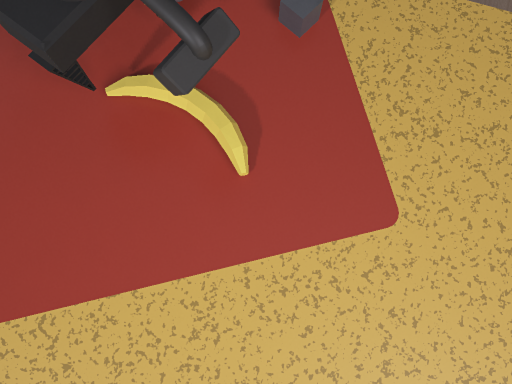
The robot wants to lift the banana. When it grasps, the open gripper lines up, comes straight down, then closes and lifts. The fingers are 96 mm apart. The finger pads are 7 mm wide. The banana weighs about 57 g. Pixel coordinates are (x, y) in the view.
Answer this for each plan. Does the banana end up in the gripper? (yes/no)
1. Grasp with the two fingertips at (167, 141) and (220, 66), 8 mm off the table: yes
